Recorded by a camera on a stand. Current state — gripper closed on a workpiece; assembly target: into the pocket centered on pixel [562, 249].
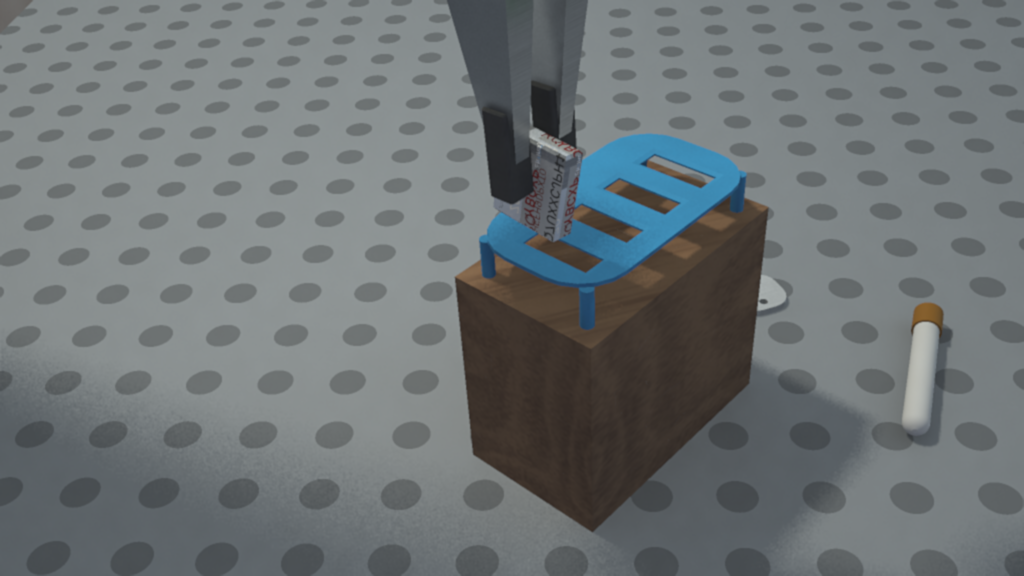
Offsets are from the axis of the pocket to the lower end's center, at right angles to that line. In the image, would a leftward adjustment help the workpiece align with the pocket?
No
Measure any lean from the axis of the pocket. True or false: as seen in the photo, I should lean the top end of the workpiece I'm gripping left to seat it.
True
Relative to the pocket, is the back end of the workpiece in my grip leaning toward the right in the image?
Yes
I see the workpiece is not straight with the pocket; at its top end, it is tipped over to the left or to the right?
It is tipped to the right.
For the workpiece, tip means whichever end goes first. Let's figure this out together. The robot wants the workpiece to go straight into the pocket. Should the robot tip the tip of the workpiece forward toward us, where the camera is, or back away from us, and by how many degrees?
Back away from us, 3 degrees.
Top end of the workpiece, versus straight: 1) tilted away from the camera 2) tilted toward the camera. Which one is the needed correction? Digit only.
2
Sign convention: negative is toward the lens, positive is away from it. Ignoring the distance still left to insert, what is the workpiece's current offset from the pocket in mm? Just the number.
-11.9
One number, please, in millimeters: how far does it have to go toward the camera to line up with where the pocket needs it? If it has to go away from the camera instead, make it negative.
-11.9 mm
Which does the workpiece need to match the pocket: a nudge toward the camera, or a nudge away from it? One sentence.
It needs a nudge away from the camera.
